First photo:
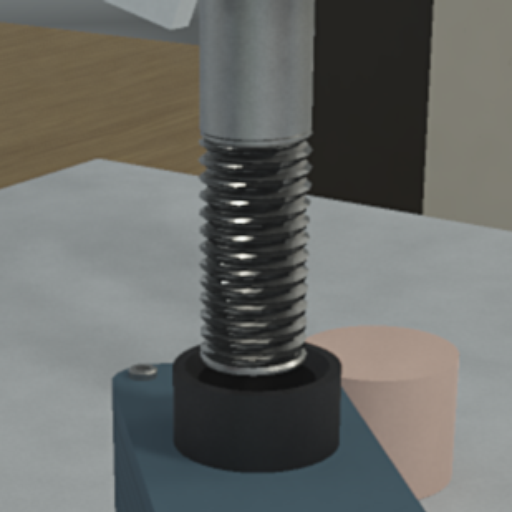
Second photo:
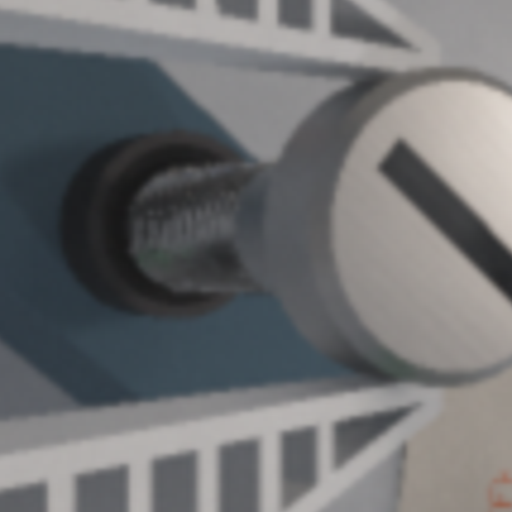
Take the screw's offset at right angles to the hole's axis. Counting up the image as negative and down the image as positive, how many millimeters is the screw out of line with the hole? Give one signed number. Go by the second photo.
+1 mm

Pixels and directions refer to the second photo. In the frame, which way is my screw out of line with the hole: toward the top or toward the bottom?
bottom

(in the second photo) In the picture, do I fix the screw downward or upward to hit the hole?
Fix it upward in the picture.
